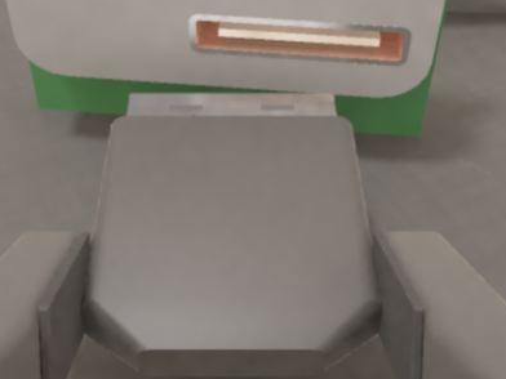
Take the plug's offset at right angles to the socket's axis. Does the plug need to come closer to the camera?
Yes.
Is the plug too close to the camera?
No.
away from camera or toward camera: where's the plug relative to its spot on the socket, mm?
away from camera, 9.1 mm
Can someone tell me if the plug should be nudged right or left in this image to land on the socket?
It should be nudged right.
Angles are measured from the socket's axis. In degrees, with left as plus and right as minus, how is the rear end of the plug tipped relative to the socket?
-6°
